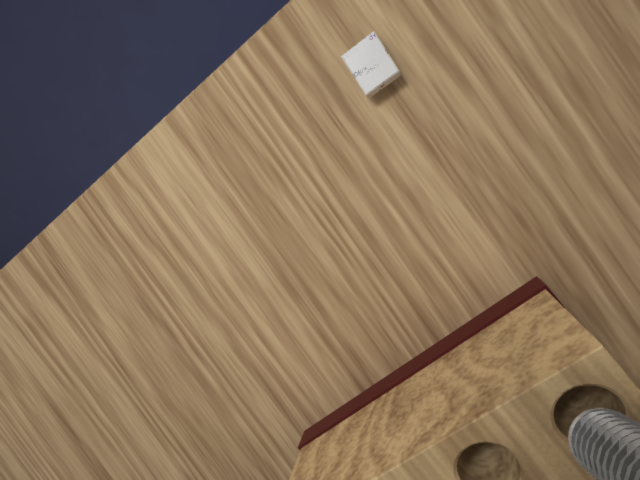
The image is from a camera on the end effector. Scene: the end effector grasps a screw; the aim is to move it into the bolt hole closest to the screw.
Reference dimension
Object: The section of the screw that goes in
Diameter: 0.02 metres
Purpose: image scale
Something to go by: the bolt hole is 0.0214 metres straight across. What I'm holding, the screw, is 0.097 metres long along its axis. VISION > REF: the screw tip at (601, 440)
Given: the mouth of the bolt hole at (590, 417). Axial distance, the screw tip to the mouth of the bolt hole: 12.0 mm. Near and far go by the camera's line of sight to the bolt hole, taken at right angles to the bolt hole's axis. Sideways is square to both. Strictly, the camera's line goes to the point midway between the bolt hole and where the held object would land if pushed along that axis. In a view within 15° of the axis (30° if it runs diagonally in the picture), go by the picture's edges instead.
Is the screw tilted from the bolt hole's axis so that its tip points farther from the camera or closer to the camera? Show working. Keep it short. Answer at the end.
Tip at (601, 440)
10 mm back along its center line: (620, 453)
If it were straight, that would be at (617, 463)
The difference has a component of 7.1 px closer to the camera
At about 3.53 px/mm, that's 7.1 / 3.53 = 2.0 mm
Its tail end leans asin(2.0 / 10) = 12° that way, so its tip points farther from the camera
So: Farther
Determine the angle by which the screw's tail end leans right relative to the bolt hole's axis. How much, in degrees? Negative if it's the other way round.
+13
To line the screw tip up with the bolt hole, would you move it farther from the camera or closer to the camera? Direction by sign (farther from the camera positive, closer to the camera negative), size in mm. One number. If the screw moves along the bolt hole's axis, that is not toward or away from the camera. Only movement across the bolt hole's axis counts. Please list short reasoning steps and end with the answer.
Tip at (601, 440), bolt hole at (590, 417)
Gap along the axis ≈ 12.0 mm
Pushed straight in, it lands at (585, 416)
Its miss has a component of 2.8 px closer to the camera
Scale that way ≈ 3.0 px/mm
Offset = 2.8 / 3.0 = 0.9 mm
So: +0.9
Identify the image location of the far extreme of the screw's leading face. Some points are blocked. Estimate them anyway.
(622, 467)
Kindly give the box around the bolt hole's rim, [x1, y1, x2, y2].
[554, 387, 628, 446]
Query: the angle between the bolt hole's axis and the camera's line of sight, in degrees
36
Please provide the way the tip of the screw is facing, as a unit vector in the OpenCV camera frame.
[0.14, 0.11, 0.98]
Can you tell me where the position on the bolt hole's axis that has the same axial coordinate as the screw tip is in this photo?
(607, 441)
